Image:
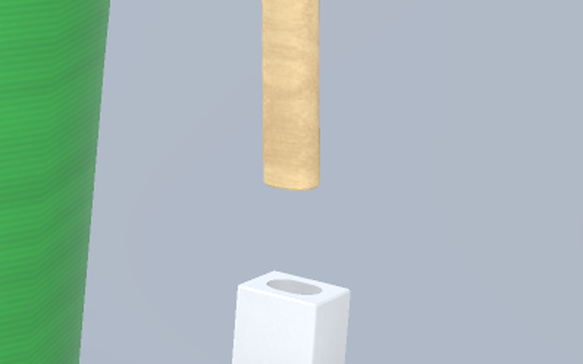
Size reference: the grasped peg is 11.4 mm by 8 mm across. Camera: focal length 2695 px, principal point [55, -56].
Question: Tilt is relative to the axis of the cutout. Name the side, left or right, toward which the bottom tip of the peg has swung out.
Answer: right

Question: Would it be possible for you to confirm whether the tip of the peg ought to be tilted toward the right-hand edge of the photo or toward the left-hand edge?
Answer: It ought to be tilted toward the left-hand edge.

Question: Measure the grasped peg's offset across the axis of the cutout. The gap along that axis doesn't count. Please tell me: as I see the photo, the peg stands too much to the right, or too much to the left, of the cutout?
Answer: Too much to the left

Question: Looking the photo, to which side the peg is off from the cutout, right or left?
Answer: Left

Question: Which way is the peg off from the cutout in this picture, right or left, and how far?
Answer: Left, 2.1 mm

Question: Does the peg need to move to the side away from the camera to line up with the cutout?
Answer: Yes

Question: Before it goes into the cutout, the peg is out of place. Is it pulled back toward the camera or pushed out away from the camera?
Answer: Pulled back
